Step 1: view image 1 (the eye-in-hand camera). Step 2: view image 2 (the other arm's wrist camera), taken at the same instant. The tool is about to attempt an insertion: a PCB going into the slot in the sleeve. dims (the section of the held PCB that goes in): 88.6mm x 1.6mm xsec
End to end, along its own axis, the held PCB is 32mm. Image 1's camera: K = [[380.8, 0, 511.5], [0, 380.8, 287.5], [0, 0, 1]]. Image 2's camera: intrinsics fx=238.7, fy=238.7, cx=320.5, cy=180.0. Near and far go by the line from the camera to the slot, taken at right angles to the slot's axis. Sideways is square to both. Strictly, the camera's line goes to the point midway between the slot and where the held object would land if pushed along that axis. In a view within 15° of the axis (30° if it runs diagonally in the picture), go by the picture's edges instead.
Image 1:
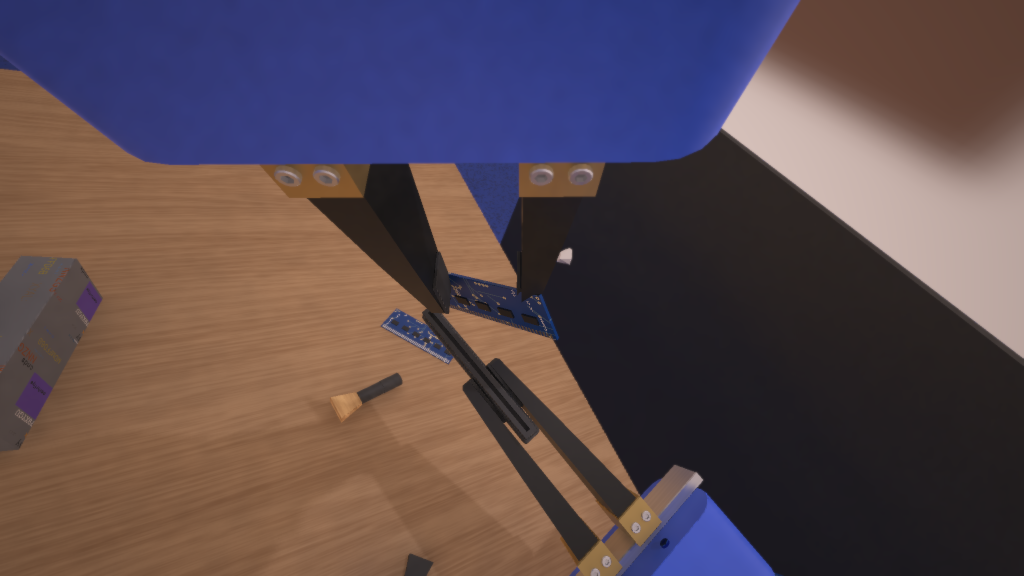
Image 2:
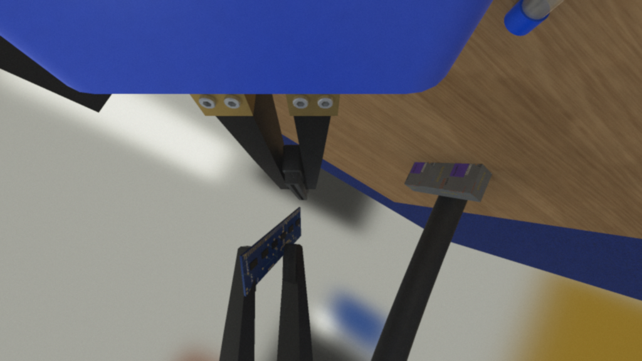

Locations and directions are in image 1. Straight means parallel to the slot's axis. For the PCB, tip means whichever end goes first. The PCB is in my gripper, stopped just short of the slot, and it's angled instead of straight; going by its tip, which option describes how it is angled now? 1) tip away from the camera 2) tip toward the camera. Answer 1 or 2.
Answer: 2
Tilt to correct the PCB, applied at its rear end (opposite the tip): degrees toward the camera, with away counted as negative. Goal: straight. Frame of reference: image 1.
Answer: 25°
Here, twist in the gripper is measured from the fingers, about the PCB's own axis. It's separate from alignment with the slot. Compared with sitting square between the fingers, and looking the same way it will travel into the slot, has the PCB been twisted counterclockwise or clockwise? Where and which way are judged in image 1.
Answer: clockwise
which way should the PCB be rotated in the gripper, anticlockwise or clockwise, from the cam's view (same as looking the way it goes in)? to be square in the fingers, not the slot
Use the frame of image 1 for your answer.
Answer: anticlockwise
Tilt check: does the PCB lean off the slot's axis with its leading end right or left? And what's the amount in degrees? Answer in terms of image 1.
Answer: Right, 9°
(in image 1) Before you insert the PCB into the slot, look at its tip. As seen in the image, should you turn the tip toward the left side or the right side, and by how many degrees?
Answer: The left side, 9 degrees
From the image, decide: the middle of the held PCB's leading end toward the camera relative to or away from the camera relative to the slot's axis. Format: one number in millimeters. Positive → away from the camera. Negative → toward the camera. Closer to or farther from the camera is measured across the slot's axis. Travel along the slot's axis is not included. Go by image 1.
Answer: 17
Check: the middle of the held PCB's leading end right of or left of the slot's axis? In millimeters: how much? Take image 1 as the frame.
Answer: Right, 14 mm
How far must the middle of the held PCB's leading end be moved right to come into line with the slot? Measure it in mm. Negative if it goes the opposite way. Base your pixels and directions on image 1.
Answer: -14
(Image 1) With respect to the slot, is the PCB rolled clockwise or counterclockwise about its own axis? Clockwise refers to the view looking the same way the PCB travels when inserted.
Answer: Counterclockwise
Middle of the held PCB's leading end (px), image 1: (485, 317)
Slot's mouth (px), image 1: (475, 367)
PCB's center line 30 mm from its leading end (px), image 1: (462, 278)
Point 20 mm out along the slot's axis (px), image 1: (471, 359)
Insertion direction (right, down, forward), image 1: [0.02, 0.40, 0.92]
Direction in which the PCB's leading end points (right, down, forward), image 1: [0.31, 0.66, 0.68]
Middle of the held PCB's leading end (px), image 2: (276, 226)
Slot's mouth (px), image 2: (298, 194)
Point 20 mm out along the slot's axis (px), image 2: (298, 219)
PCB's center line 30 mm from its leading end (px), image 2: (278, 258)
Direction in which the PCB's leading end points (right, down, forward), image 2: [0.00, -0.96, -0.28]
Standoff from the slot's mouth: 25 mm
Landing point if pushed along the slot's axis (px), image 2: (277, 195)
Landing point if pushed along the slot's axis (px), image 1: (488, 331)
